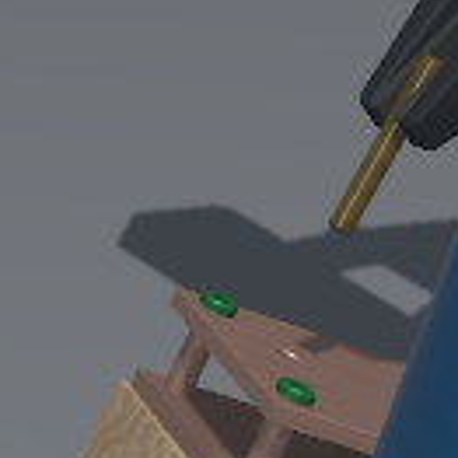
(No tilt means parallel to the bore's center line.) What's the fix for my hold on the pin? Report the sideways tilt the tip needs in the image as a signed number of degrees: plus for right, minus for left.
3°
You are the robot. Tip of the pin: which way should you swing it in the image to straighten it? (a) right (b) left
a
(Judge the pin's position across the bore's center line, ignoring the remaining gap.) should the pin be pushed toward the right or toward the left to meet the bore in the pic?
toward the right
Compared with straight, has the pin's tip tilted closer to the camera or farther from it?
Closer to the camera.
